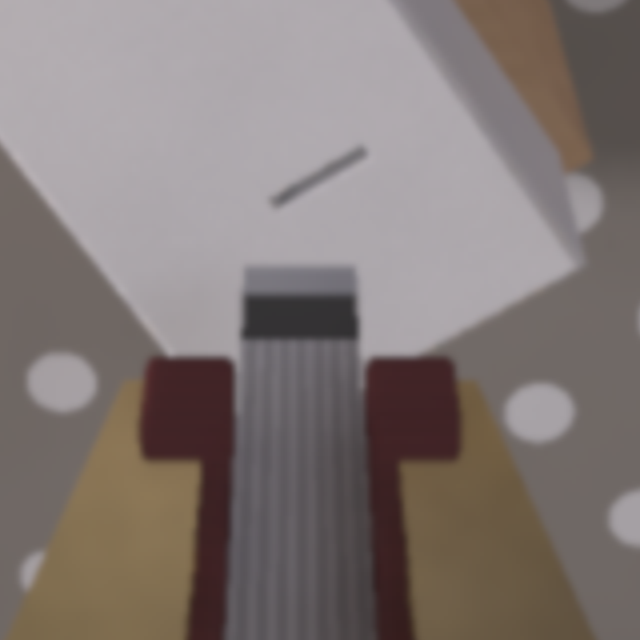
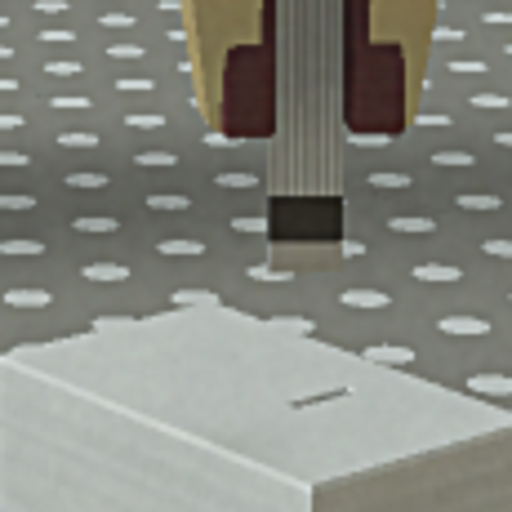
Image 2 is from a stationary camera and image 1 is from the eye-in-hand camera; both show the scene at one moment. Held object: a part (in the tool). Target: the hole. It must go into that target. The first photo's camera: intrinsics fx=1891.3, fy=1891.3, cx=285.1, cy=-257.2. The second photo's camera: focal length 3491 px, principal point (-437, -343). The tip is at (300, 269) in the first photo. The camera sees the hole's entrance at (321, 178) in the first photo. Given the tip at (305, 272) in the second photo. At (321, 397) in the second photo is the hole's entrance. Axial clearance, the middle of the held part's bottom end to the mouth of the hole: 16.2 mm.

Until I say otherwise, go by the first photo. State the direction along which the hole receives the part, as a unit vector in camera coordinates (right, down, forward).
[0.01, -0.31, 0.95]

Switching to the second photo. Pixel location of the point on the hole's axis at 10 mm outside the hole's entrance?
(322, 321)

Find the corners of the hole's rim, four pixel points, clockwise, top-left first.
(289, 404), (347, 388), (354, 390), (296, 407)

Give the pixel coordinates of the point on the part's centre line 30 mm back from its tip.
(305, 40)

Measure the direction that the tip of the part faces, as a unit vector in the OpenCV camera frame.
[0.03, 0.99, 0.13]

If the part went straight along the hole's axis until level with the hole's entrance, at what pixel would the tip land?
(305, 394)

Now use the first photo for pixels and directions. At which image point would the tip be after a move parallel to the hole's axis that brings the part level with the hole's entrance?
(300, 168)

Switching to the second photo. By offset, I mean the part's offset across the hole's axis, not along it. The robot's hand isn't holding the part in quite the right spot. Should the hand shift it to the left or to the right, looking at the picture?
It should shift it to the right.

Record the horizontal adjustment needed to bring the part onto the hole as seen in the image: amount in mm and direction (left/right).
2 mm right

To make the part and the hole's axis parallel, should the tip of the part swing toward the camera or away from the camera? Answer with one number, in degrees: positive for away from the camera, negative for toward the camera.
0

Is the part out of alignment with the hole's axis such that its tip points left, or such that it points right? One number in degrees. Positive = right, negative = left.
0

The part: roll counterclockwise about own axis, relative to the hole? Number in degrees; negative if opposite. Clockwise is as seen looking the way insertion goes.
-33

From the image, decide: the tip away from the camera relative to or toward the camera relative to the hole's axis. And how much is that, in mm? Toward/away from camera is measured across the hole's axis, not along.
away, 1 mm

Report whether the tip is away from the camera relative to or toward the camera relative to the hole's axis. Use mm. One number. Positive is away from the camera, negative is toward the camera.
1
